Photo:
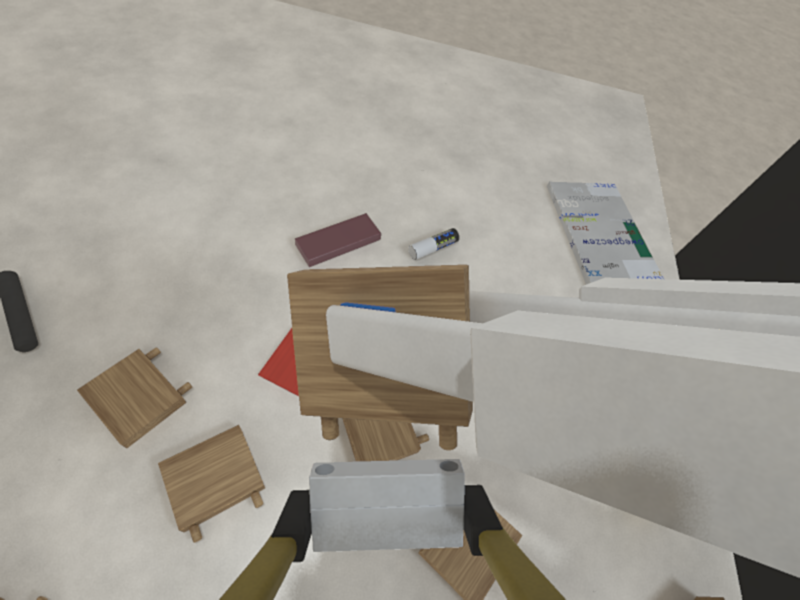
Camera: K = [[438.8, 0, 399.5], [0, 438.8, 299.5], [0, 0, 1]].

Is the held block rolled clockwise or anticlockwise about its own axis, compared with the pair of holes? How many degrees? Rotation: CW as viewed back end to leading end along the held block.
18° clockwise
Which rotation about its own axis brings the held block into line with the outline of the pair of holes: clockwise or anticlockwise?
anticlockwise
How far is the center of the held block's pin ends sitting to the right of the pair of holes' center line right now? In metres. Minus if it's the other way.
0.0002
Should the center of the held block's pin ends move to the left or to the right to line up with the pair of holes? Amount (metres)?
0.0002 m left
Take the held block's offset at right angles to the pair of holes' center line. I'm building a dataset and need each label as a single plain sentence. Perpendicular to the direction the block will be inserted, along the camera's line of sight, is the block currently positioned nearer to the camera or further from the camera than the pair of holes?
It is positioned further from the camera.
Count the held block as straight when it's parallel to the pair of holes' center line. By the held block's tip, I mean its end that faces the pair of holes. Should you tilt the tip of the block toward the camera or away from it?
away
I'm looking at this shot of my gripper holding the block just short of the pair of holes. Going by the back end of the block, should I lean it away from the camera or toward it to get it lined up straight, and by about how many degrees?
Toward the camera, 2°
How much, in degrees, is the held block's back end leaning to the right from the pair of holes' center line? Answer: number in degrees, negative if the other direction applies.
-3
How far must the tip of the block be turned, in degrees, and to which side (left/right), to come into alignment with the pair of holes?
3 degrees, left
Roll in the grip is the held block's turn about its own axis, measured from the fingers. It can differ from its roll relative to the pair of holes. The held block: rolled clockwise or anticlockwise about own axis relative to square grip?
anticlockwise
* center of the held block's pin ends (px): (387, 441)
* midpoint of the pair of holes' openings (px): (387, 467)
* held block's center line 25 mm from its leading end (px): (382, 363)
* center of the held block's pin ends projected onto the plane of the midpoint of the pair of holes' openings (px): (387, 462)
